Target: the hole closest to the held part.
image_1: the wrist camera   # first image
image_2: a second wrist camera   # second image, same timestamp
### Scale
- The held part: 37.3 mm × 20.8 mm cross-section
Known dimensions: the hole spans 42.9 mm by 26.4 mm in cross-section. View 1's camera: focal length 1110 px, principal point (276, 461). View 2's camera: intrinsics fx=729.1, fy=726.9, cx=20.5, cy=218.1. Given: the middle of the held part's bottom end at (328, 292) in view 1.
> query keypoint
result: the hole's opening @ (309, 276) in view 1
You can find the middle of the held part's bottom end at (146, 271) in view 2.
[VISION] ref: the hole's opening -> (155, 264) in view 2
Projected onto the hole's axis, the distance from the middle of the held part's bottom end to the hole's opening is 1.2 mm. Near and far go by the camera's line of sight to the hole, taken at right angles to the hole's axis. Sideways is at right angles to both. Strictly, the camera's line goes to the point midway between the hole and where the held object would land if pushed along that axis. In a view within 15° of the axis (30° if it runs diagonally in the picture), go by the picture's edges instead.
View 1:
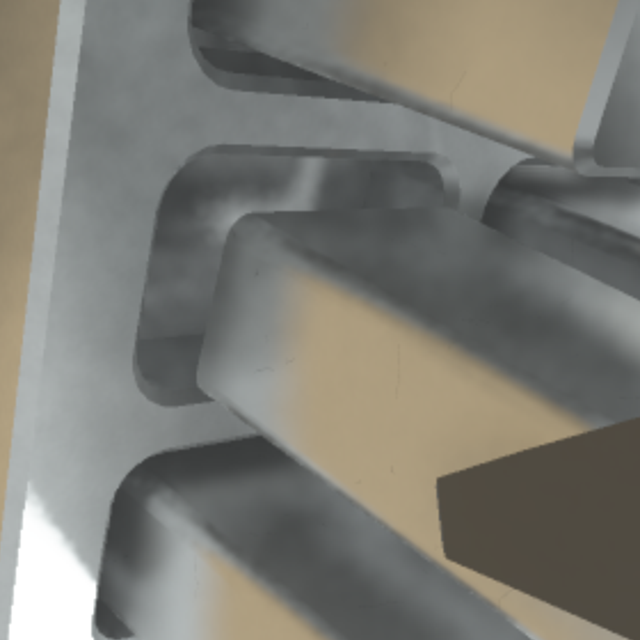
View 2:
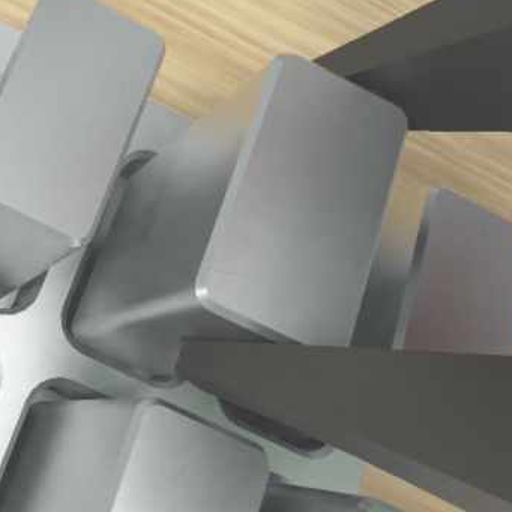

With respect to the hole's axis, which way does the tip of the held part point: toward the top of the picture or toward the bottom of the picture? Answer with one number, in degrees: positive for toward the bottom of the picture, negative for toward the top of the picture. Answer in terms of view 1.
-1
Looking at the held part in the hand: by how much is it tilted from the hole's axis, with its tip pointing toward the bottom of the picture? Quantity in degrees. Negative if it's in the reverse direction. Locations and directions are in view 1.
-1
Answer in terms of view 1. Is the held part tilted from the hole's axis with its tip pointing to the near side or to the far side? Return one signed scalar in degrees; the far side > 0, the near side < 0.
-3
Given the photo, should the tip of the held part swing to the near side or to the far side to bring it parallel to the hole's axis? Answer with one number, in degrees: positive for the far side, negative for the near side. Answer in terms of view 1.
3
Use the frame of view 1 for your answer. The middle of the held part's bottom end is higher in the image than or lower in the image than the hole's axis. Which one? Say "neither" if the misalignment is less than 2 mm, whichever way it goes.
neither
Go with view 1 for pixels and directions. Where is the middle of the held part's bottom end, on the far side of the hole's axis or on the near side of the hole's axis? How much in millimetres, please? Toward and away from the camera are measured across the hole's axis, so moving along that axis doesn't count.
3 mm to the far side
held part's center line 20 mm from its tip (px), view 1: (456, 369)
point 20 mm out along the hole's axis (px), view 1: (433, 346)
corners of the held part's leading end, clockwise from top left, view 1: (230, 218), (448, 211), (404, 350), (194, 383)
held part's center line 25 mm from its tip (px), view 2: (201, 247)
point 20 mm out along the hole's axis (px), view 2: (203, 243)
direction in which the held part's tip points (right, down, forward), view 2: [-0.20, 0.23, 0.95]
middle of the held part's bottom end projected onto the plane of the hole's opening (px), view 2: (144, 272)
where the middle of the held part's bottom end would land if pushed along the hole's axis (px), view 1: (322, 288)
